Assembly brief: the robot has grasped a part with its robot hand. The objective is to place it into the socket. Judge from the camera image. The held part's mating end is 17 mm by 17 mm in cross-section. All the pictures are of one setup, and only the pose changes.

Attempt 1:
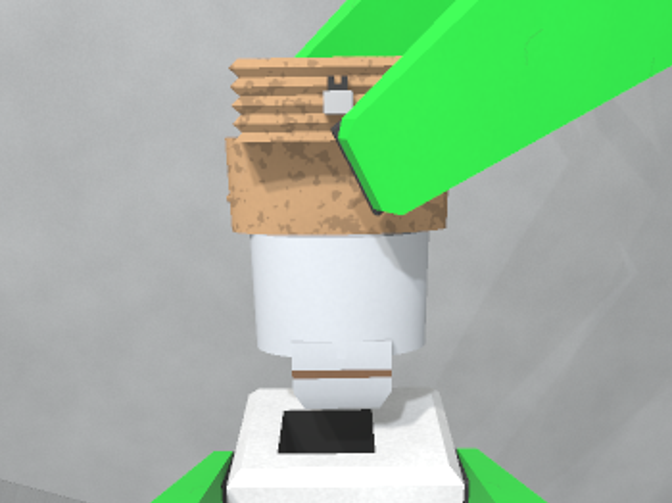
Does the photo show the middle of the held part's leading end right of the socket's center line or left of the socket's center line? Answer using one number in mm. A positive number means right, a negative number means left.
2.9
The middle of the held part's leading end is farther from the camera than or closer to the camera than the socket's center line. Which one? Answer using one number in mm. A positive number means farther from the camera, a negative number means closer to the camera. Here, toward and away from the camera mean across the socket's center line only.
2.3
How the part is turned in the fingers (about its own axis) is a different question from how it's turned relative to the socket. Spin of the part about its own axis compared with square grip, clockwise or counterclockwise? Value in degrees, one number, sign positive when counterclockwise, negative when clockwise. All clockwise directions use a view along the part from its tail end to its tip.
-28
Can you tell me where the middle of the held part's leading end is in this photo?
[342, 394]
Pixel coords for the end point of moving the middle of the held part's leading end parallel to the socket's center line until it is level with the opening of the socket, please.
[342, 424]

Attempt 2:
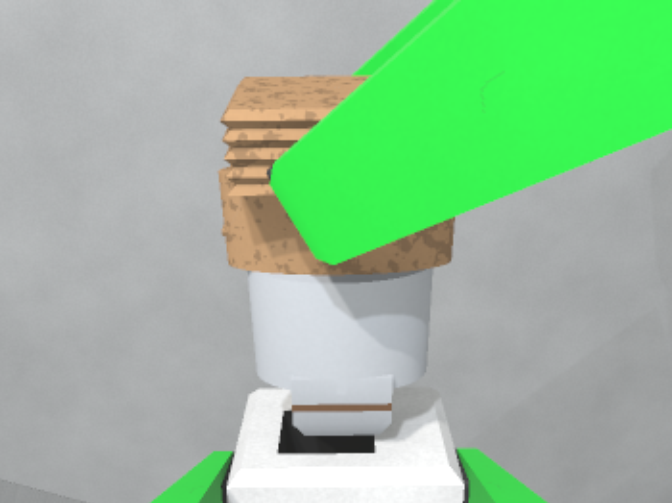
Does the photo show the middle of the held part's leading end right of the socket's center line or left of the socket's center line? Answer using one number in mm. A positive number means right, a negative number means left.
2.9
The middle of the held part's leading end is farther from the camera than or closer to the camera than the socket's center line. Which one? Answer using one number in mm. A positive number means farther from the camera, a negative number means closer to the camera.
0.2
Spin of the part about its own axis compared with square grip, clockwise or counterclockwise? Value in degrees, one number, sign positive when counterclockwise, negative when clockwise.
0
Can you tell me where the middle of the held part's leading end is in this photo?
[342, 414]
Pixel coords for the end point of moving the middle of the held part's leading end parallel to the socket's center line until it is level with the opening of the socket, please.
[342, 429]

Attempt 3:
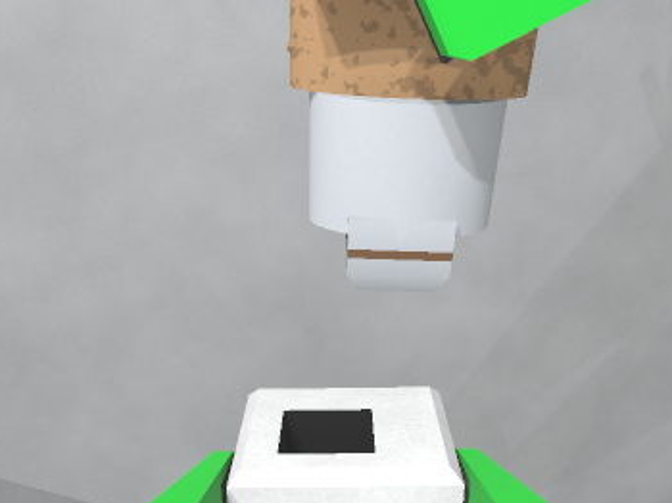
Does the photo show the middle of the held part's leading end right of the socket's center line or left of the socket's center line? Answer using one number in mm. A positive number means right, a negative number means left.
12.2
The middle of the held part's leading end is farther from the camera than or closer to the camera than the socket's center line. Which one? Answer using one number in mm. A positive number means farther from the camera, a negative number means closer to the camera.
6.7
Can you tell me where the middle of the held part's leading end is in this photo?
[393, 274]
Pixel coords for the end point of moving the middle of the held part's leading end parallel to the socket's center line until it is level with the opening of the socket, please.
[390, 414]

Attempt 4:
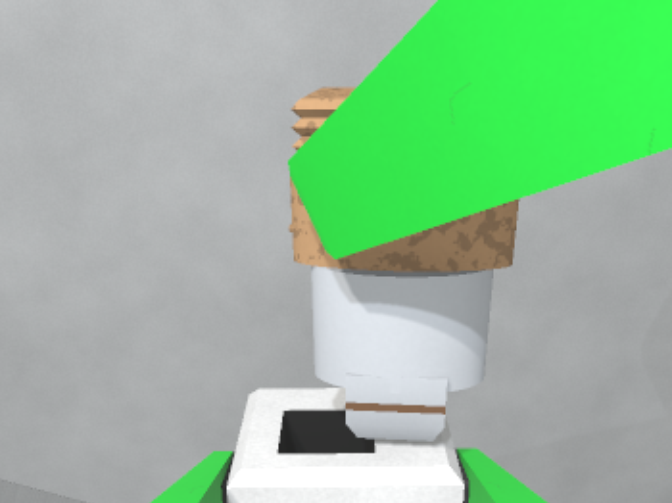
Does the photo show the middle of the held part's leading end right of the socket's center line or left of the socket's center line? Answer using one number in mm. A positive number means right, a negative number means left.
13.0
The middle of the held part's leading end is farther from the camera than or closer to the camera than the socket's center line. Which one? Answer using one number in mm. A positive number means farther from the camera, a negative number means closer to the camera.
-0.5
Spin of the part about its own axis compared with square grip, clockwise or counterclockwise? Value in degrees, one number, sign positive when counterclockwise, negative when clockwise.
25
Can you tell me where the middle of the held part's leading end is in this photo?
[397, 422]
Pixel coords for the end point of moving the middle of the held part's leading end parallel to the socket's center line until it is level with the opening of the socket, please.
[396, 431]
